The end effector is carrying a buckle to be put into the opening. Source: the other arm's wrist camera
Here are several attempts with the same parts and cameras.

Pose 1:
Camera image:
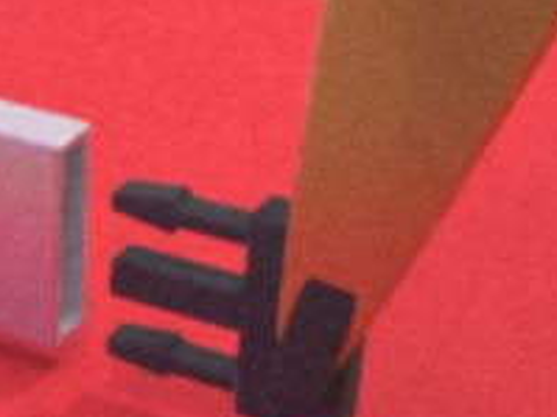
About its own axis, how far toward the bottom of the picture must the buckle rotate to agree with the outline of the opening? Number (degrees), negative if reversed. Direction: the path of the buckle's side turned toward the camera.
0
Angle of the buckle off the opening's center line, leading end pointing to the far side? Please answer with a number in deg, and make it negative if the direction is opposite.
-1
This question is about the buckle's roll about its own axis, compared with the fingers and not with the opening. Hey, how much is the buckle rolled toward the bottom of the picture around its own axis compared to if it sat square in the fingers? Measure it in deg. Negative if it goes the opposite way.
-1
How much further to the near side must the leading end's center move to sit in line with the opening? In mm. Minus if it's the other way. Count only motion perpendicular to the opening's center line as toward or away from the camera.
-1.2
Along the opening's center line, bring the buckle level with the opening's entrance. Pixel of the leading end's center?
(65, 252)

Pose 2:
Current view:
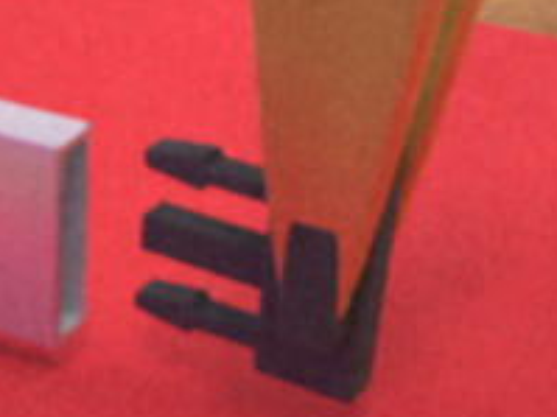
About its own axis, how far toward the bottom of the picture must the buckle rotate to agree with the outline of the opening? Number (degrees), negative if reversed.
1
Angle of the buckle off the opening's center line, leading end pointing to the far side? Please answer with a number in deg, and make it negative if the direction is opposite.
3
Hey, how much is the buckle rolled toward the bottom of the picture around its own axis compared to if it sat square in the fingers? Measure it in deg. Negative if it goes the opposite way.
0
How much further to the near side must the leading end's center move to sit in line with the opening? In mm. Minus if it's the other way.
8.6
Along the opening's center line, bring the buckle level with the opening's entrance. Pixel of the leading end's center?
(102, 210)

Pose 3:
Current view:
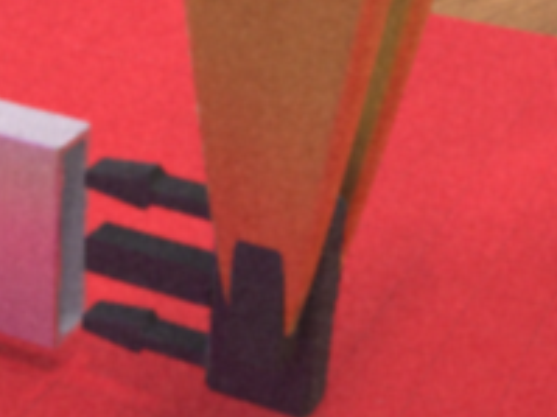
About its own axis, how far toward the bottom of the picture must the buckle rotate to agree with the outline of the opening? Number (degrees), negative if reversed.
0
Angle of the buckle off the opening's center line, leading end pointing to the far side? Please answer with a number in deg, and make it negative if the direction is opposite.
0
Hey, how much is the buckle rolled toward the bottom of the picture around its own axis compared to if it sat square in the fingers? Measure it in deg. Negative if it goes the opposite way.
0
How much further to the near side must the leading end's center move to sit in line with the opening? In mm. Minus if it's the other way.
0.0
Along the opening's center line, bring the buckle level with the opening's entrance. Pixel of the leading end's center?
(72, 239)

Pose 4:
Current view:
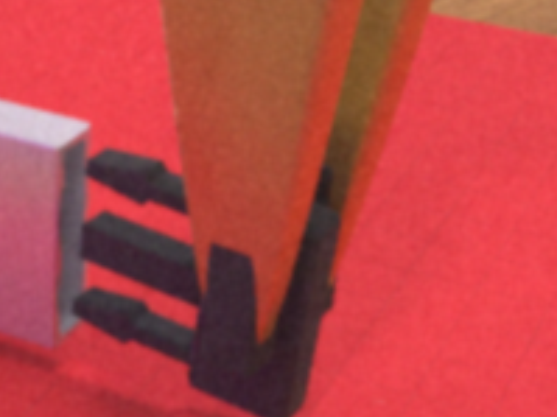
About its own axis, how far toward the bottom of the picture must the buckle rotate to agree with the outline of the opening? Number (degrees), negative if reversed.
0
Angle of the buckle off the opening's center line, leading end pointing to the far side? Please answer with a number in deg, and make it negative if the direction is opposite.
1
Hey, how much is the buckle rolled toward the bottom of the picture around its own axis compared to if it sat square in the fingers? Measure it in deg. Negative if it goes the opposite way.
0
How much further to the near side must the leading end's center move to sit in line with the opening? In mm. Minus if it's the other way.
1.3
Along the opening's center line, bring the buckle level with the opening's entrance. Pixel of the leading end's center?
(79, 229)

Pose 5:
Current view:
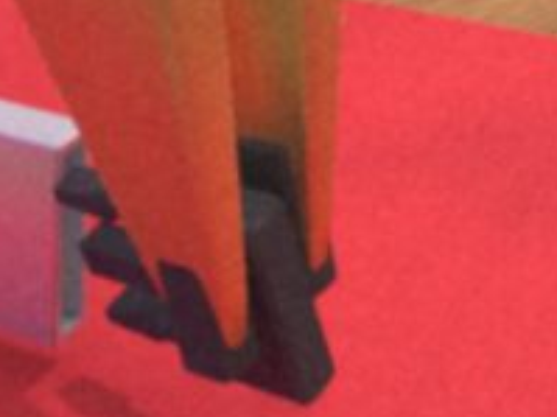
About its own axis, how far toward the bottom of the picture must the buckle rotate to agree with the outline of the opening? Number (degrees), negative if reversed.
-19
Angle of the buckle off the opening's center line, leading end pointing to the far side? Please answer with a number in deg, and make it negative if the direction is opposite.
16
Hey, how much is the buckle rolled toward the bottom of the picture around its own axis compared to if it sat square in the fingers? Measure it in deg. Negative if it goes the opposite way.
8
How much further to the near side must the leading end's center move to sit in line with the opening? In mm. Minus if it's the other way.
0.4
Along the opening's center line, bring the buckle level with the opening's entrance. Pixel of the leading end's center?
(73, 240)

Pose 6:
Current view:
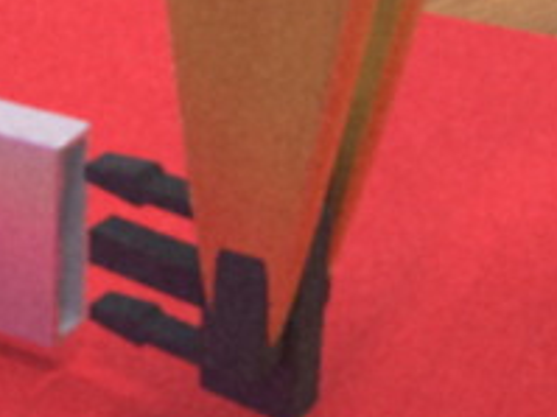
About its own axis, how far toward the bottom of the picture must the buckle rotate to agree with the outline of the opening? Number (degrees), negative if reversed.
-3
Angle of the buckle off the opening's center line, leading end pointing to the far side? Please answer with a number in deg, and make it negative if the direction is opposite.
8
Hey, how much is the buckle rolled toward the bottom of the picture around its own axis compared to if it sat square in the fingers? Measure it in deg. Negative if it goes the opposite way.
3
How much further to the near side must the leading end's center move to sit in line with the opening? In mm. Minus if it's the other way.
1.7
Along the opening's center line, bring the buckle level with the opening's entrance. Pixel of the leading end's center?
(79, 231)

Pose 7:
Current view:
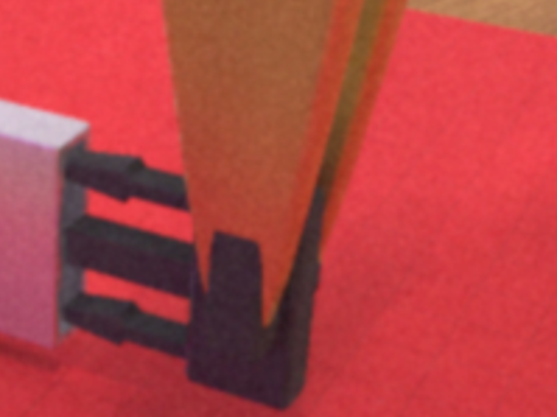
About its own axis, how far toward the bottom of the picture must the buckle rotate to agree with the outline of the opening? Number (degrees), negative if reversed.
0
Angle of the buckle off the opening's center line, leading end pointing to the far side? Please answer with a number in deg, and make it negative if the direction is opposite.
0
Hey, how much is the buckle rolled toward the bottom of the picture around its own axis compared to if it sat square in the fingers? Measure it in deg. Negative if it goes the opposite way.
0
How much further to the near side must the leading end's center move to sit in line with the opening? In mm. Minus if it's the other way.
-0.2
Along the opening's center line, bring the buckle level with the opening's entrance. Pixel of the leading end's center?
(72, 237)

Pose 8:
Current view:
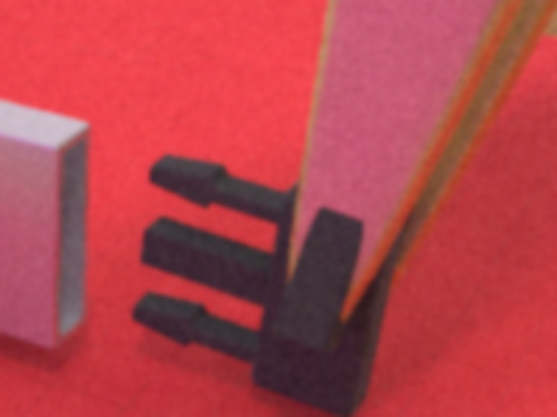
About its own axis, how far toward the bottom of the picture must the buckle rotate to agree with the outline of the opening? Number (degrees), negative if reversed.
1
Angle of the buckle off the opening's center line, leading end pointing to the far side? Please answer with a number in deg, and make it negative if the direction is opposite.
-2
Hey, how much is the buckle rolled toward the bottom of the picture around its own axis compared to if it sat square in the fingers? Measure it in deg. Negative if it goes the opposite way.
21
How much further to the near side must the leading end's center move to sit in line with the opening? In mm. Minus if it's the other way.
10.5
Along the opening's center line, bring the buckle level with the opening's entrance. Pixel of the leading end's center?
(103, 225)
